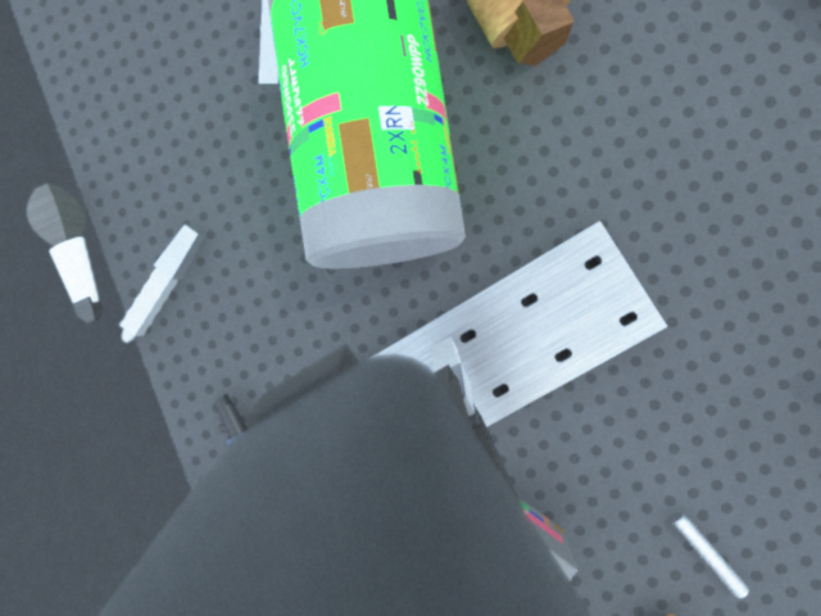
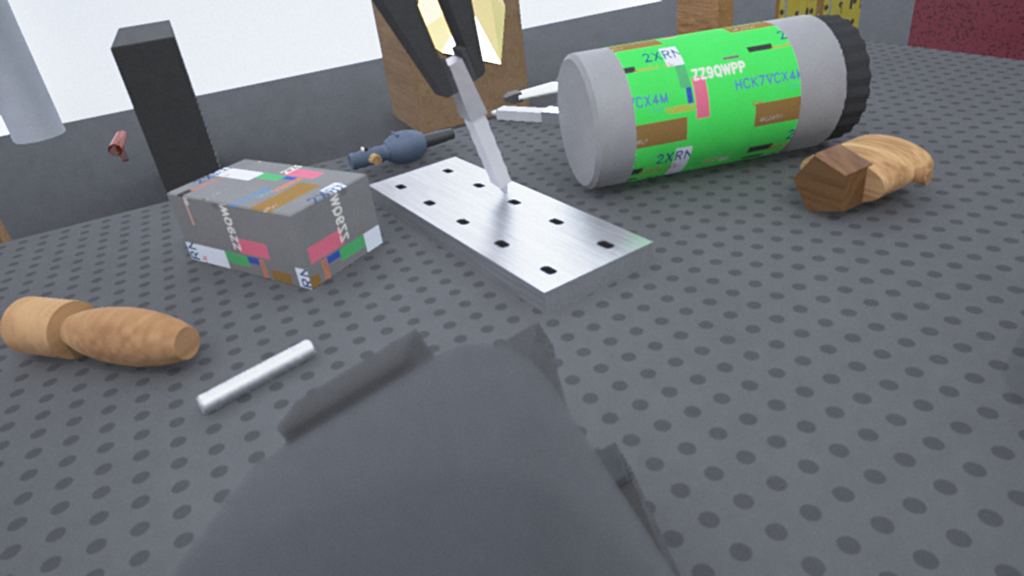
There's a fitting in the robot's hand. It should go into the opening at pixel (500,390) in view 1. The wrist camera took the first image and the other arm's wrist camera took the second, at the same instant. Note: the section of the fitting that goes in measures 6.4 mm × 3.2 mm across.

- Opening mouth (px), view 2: [462, 221]

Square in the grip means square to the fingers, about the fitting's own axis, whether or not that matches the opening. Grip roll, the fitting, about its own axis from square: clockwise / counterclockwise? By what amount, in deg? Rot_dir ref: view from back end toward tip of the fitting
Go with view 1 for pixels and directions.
6 deg clockwise
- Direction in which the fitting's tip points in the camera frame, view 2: [0.33, 0.73, 0.59]
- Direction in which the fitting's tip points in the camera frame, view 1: [0.00, -0.23, 0.97]

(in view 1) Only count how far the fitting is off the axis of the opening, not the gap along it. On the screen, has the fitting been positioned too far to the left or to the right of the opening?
It has been positioned too far to the left.

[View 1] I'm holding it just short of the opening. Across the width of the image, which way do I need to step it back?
To the right.
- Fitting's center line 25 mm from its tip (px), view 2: [486, 147]
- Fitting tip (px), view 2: [505, 193]

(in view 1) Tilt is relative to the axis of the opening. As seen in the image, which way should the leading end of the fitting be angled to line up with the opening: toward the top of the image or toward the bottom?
bottom
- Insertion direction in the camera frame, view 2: [0.11, 0.86, 0.49]

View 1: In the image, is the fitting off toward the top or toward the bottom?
Top

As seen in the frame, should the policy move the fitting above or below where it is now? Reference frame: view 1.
Below
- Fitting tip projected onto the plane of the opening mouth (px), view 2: [505, 193]

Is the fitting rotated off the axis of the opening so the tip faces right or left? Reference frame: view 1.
Left

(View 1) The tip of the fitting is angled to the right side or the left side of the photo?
It is angled to the left side.
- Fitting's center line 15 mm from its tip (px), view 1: [445, 355]
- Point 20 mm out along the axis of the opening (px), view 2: [455, 177]
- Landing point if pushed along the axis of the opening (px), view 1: [443, 343]
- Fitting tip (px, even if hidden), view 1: [443, 343]
